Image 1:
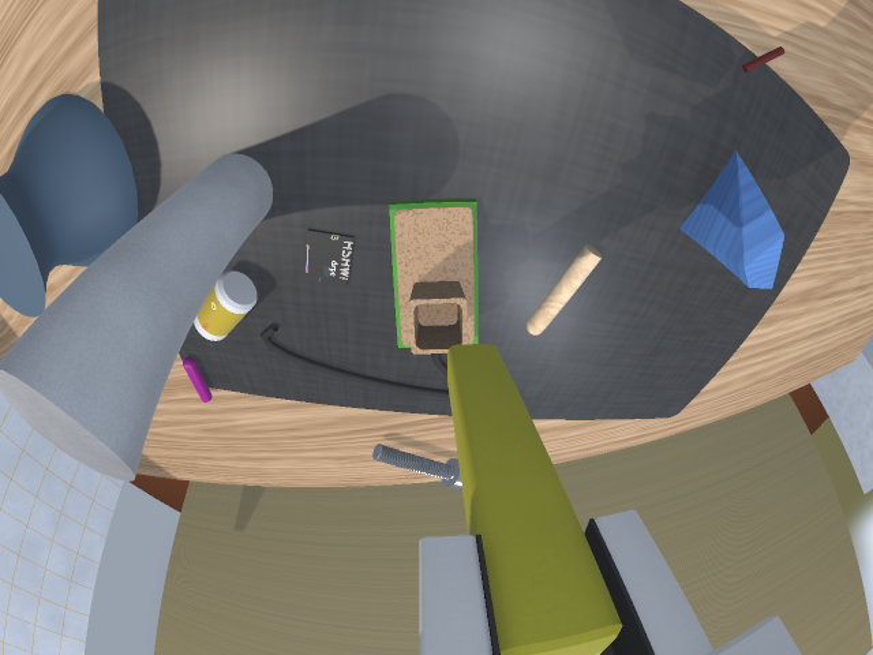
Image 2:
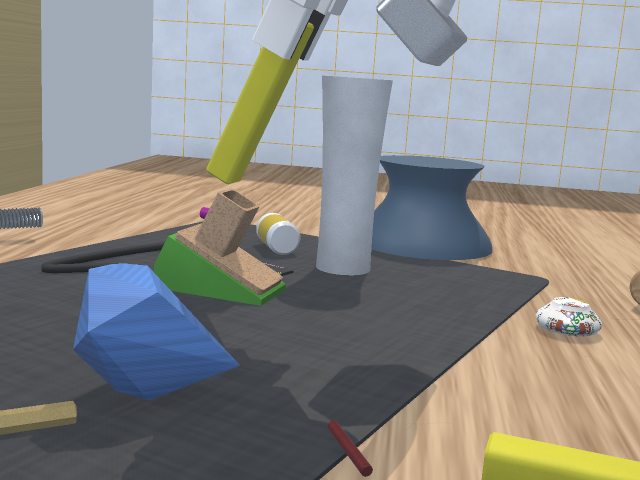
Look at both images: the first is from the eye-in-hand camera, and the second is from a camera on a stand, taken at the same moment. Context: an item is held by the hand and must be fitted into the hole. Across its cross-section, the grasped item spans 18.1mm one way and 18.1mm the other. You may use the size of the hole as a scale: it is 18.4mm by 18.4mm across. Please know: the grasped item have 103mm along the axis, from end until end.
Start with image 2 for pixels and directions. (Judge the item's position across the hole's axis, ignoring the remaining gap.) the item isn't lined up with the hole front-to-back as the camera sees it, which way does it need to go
back, away from the camera
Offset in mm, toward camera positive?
7.3 mm
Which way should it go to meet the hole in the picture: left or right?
Right
